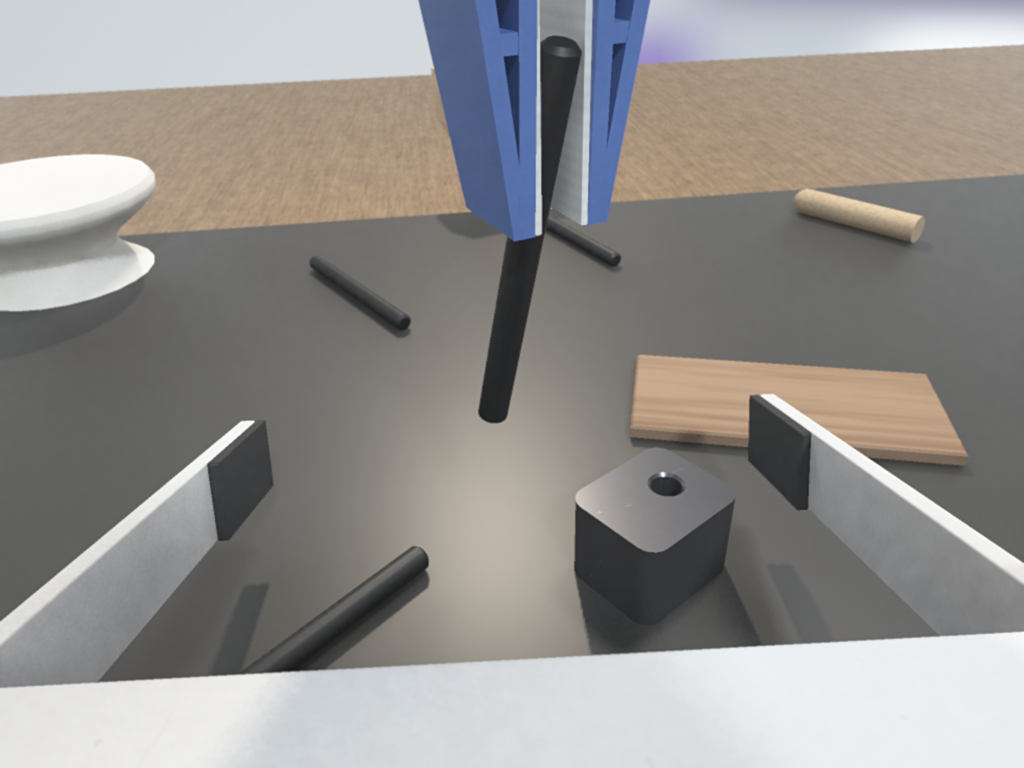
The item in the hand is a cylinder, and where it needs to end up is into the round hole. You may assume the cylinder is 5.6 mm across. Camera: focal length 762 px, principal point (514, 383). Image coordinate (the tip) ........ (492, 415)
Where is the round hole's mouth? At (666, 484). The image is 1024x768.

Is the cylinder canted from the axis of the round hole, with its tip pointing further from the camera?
yes

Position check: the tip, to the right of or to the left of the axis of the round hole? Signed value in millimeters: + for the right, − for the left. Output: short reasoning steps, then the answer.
Tip at (492, 415), round hole at (666, 484)
Gap along the axis ≈ 18.4 mm
Pushed straight in, it lands at (496, 491)
Its miss has a component of 170.1 px to the left
Scale that way ≈ 5.03 px/mm
Offset = 170.1 / 5.03 = 33.8 mm
Answer: -33.8

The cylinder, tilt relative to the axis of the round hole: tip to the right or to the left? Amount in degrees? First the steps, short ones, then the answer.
Tip at (492, 415)
50 mm back along its center line: (537, 173)
If it were straight, that would be at (478, 143)
The difference has a component of 64.7 px to the right
At about 6.78 px/mm, that's 64.7 / 6.78 = 9.5 mm
Its back end leans asin(9.5 / 50) = 11° that way, so its tip points to the left
Answer: 11 deg left

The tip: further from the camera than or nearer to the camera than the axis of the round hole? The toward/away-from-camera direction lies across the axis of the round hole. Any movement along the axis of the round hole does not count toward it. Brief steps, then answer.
Tip at (492, 415), round hole at (666, 484)
Gap along the axis ≈ 18.4 mm
Pushed straight in, it lands at (496, 491)
Its miss has a component of 13.7 px nearer to the camera
Scale that way ≈ 3.24 px/mm
Offset = 13.7 / 3.24 = 4.2 mm
Answer: nearer
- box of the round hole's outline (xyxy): [650, 474, 682, 494]
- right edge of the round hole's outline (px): (682, 484)
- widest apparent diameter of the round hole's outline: 33 px
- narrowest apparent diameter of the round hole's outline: 20 px
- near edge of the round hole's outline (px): (667, 494)
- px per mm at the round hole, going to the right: 5.1
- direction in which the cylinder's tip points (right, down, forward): [-0.15, 0.72, 0.68]
